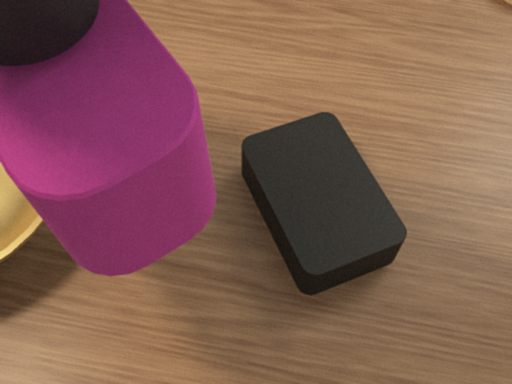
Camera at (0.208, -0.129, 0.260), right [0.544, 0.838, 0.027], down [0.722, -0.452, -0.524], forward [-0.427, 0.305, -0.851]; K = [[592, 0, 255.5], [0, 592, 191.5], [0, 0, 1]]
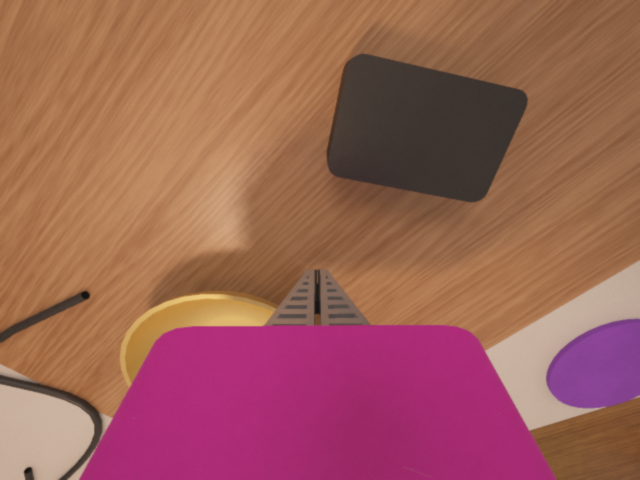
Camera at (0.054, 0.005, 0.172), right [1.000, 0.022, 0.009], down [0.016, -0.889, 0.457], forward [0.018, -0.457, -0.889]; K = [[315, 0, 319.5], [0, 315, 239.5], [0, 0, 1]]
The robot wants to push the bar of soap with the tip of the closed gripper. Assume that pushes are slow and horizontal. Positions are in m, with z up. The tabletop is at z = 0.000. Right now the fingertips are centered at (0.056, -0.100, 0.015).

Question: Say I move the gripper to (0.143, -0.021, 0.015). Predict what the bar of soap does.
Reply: It slides, and turns counterclockwise by about 35° (seen from above).

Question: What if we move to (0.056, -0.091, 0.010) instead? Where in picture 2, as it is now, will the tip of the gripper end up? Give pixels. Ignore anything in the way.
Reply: (317, 258)

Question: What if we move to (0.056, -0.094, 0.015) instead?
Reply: (317, 268)

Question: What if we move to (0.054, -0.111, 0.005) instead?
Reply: (314, 282)

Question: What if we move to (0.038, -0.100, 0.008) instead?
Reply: (288, 269)

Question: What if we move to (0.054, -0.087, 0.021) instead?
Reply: (313, 262)
